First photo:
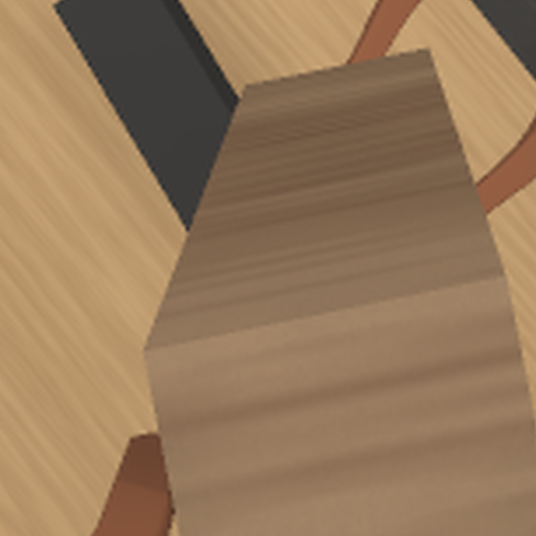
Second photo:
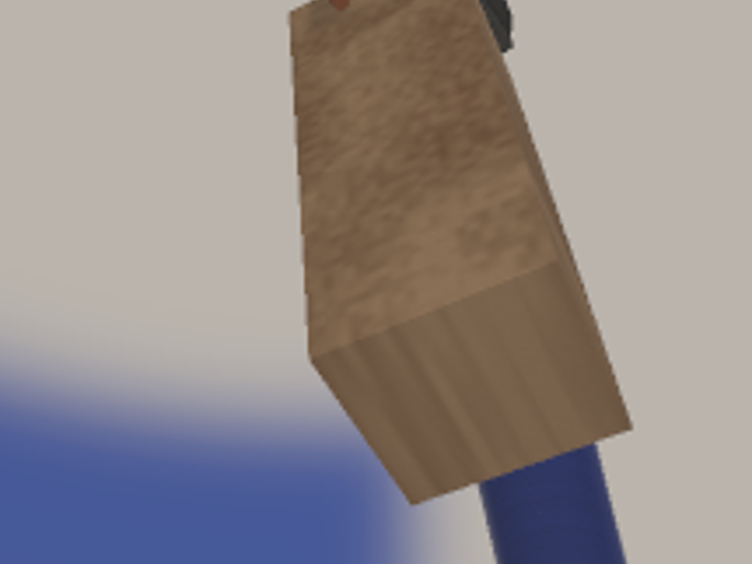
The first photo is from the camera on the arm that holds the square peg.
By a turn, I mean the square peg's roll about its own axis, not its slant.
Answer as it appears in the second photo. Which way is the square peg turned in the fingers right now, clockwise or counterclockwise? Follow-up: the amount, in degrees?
clockwise, 11°
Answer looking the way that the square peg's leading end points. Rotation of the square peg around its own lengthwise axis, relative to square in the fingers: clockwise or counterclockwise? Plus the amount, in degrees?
counterclockwise, 11°
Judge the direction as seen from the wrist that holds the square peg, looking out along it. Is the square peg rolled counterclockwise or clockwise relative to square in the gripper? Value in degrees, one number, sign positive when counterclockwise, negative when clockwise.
+11
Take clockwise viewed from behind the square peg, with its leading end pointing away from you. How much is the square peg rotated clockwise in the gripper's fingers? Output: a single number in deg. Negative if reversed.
-11
